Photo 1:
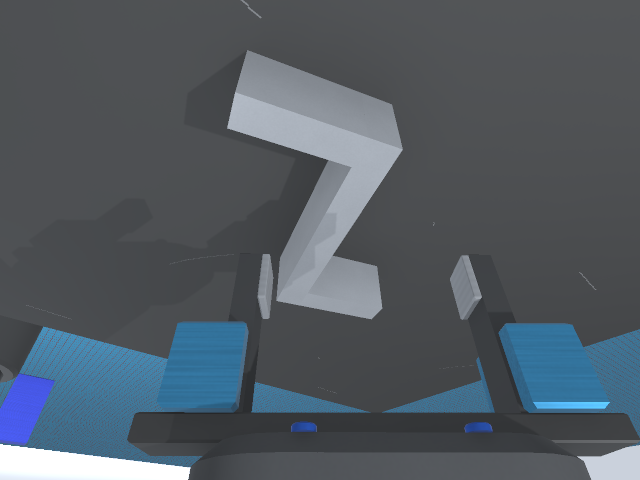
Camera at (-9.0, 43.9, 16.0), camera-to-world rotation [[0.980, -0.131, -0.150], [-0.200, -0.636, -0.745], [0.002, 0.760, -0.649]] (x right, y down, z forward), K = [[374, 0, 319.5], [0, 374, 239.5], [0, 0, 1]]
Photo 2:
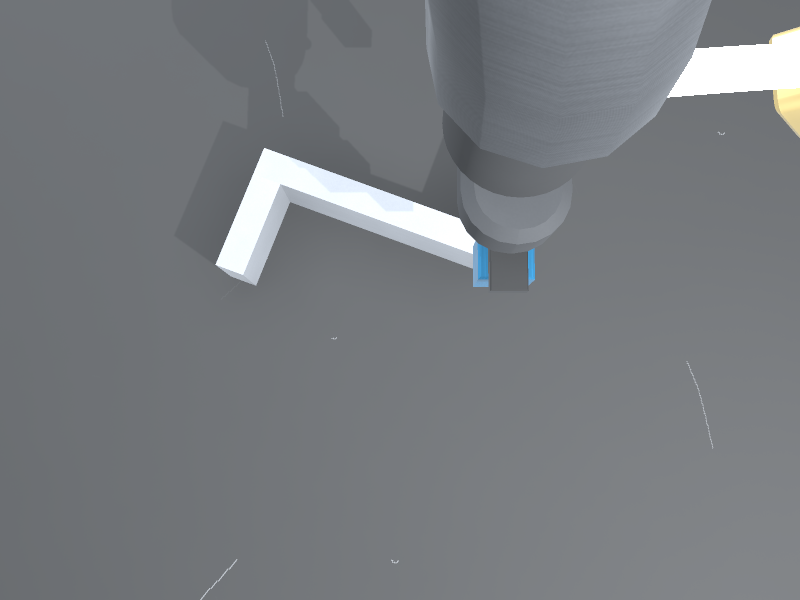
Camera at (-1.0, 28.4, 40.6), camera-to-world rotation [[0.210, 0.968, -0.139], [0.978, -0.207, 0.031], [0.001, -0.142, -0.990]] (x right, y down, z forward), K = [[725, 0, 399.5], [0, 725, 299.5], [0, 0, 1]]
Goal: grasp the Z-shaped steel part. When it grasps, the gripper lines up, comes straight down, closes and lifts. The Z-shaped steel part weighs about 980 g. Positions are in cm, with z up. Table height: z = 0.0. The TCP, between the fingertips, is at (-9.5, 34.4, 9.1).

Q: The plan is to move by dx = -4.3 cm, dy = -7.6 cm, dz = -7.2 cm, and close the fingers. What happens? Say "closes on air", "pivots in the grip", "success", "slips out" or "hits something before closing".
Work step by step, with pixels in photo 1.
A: Open fingertips: (250, 252) and (344, 253)
Their height above the table: 1.9 cm
Way in: clear.
The fingers overlap it by 1.6 cm from their tips.
Width at the pads: 2.1 cm
Once gripped, the pads press on it about 20° from head-on.
Weight: about 980 g
Center of mass: (324, 218), 3.1 cm horizontally from the middle of where it's gripped
That's more twist than the pads can resist.
Answer: pivots in the grip

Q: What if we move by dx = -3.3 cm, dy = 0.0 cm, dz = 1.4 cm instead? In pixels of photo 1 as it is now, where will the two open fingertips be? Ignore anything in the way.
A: (162, 316) and (352, 317)

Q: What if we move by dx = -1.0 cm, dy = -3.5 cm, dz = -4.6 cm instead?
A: (281, 232) and (404, 233)
